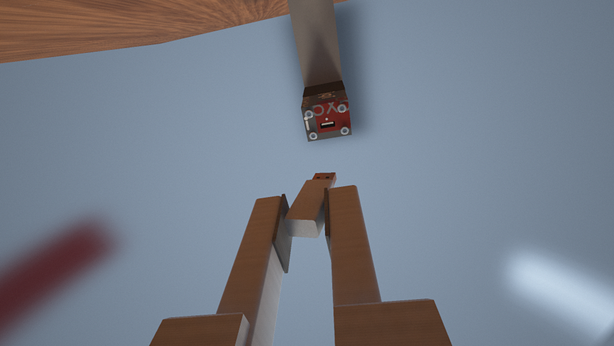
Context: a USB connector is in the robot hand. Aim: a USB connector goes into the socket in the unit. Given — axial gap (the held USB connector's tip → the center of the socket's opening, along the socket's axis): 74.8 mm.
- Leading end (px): (325, 175)
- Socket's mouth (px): (327, 124)
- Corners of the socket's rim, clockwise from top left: (319, 123), (334, 120), (335, 126), (320, 128)
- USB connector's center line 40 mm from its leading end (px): (304, 221)
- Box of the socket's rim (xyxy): [319, 120, 335, 128]
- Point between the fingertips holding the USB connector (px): (308, 206)
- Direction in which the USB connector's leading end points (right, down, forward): [0.30, -0.49, 0.82]
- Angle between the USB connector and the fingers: 15°
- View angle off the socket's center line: 21°
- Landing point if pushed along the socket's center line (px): (324, 126)
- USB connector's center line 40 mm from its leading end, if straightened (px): (327, 225)
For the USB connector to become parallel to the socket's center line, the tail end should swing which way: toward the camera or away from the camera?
Away
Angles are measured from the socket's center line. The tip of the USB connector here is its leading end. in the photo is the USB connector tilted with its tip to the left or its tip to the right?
right
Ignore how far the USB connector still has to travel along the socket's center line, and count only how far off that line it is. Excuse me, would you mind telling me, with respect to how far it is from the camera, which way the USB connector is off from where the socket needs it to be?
Too far from the camera
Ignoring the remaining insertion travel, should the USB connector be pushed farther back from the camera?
No.
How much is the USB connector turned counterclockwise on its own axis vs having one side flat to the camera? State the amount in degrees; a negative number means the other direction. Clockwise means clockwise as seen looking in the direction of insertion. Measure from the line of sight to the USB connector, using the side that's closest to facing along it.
31
